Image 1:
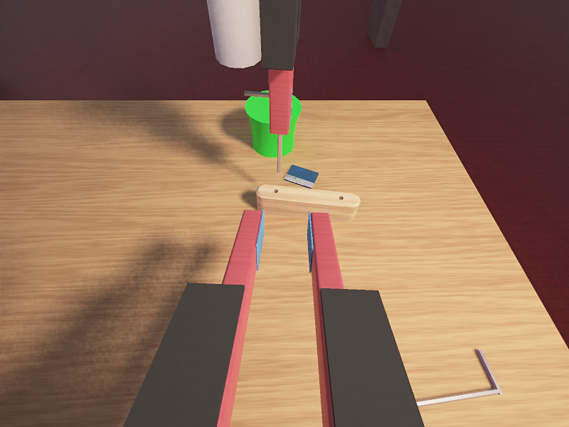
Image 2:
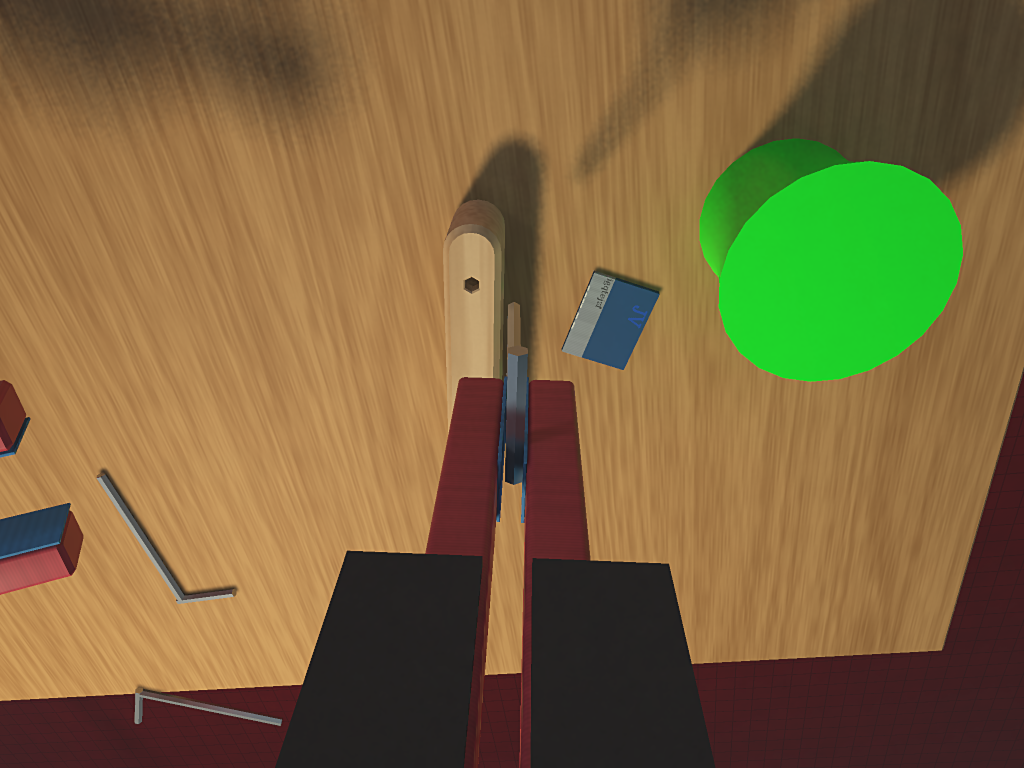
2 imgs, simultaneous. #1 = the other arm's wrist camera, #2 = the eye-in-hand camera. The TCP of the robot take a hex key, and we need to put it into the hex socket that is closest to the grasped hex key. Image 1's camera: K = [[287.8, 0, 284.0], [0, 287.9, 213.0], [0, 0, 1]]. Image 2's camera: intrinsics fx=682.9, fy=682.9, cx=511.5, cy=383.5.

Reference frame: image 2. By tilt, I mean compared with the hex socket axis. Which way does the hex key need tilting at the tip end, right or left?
Right

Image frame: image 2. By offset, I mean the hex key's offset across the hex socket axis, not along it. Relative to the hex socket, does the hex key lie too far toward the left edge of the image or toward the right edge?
It lies too far toward the right edge.
